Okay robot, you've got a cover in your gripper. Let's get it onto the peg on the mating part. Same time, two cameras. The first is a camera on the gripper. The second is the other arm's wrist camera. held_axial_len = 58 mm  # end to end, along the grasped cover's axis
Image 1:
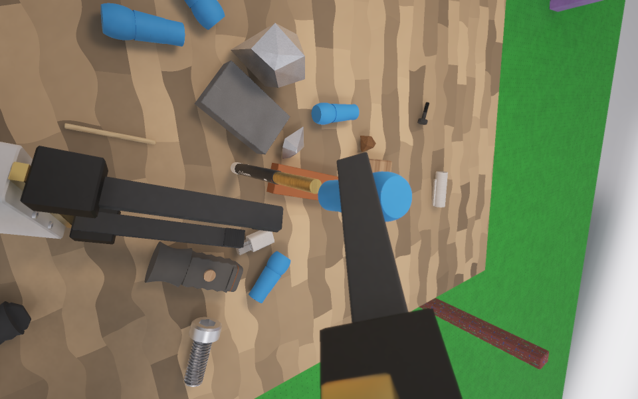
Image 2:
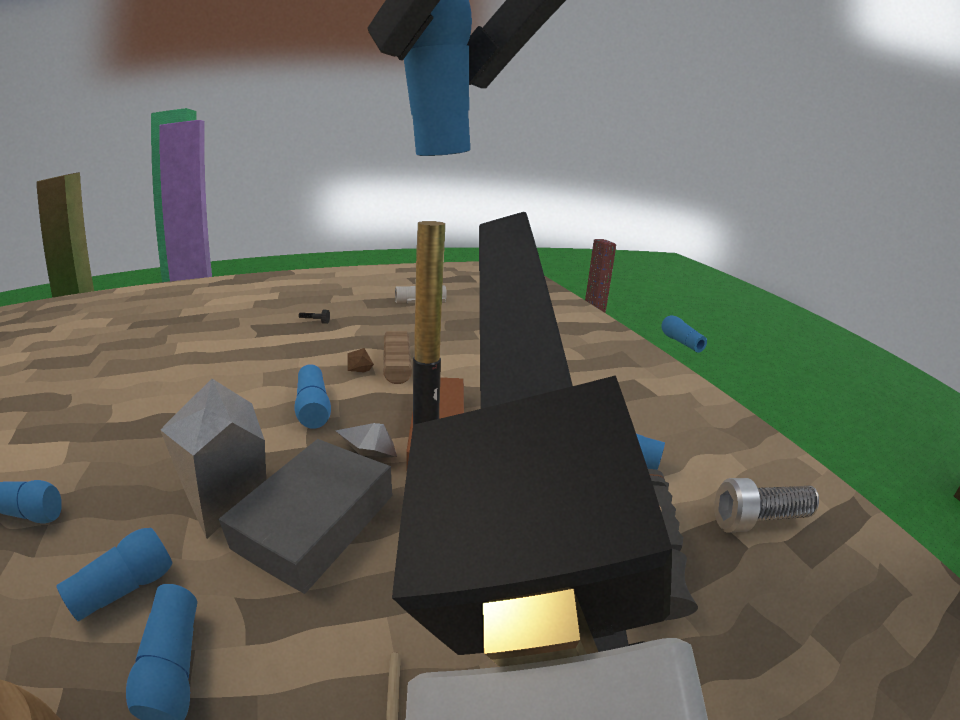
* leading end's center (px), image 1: (330, 195)
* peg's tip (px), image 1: (315, 186)
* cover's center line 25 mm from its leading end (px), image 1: (354, 196)
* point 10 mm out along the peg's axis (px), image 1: (324, 188)
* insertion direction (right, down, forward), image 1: [-0.58, -0.17, 0.79]
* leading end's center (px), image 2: (443, 152)
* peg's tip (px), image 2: (431, 223)
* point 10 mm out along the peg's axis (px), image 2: (432, 196)
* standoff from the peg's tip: 26.7 mm
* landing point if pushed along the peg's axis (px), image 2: (439, 226)
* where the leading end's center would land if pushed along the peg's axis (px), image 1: (307, 189)
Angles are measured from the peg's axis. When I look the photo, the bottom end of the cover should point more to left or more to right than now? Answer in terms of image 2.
left
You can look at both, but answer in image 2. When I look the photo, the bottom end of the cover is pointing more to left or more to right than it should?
right
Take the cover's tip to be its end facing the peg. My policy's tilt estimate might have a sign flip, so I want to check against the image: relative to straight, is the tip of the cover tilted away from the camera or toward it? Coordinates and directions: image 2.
The tip is tilted away from the camera.
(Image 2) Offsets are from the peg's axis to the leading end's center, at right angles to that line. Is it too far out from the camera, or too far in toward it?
Too far in toward the camera, 6.7 mm.
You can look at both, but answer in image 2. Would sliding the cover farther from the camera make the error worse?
No
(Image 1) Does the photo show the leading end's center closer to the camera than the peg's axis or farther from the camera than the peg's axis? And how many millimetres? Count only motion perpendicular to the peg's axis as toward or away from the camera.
6.4 mm closer
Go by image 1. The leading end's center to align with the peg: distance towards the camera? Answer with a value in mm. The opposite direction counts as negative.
-6.4
